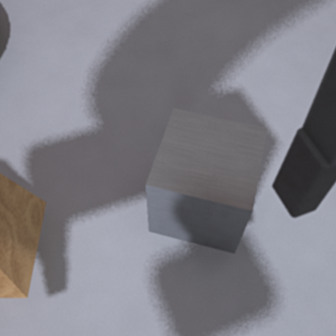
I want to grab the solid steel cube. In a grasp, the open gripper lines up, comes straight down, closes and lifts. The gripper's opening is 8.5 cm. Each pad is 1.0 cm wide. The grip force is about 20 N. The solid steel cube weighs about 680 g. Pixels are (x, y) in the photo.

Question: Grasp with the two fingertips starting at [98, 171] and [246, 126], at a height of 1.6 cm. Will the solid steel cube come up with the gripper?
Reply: No.
